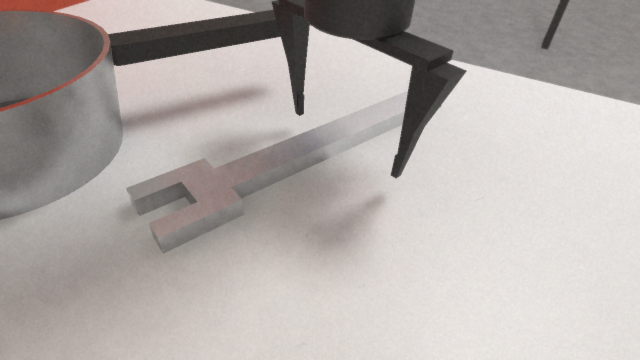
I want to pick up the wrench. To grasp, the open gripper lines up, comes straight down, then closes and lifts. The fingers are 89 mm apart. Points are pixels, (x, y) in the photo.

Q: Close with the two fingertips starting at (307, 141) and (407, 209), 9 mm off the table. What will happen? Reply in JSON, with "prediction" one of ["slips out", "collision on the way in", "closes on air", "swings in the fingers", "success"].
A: {"prediction": "collision on the way in"}
